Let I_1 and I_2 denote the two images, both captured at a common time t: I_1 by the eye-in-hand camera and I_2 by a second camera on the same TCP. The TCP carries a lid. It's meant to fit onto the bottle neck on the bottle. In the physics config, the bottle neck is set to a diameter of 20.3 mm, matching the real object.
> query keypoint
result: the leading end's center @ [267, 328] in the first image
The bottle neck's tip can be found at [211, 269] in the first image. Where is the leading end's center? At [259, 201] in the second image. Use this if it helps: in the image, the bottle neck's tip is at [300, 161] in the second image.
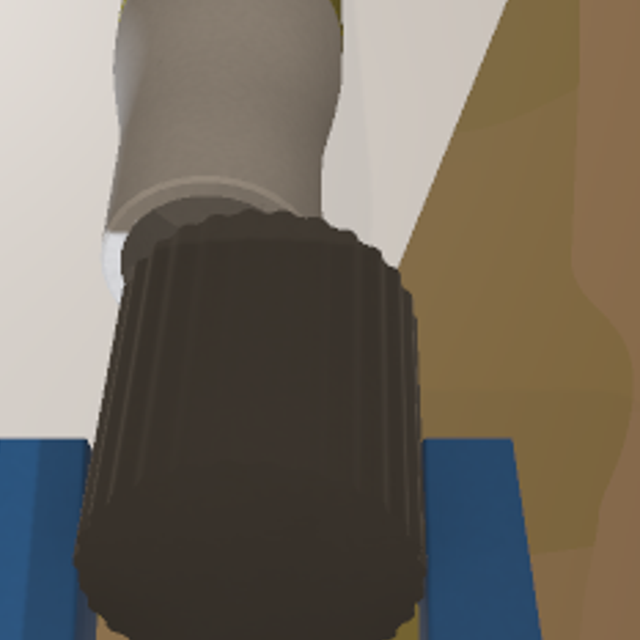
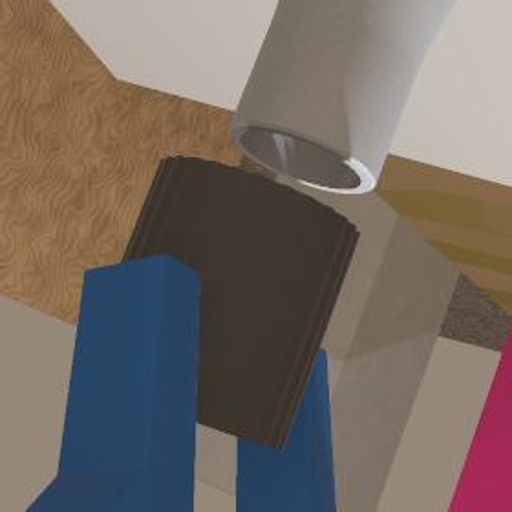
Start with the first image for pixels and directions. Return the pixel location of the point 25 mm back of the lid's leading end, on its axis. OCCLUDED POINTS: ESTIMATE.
[251, 553]
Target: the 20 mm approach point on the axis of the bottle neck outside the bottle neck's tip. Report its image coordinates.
[198, 427]
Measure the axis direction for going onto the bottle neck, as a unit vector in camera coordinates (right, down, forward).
[0.00, -0.72, 0.69]
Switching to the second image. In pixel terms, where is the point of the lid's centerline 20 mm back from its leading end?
[202, 354]
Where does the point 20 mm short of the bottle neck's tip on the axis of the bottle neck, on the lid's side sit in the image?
[244, 305]
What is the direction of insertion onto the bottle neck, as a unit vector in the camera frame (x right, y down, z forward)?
[0.36, -0.92, 0.14]
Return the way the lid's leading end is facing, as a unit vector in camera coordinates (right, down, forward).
[0.34, -0.93, 0.12]
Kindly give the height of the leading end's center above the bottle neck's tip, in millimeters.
7.9 mm
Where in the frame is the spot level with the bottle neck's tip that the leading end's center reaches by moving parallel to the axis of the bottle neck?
[282, 143]
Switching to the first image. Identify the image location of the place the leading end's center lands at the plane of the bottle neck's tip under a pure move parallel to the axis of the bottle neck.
[270, 270]
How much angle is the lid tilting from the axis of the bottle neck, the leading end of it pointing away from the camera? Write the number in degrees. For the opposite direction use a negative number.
0
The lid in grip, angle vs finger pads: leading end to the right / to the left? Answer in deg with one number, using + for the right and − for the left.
+1
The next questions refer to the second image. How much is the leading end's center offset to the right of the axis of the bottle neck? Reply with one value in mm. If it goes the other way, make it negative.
-2.9
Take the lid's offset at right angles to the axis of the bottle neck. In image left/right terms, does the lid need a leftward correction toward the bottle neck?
No
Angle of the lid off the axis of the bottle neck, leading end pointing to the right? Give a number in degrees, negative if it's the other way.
-1
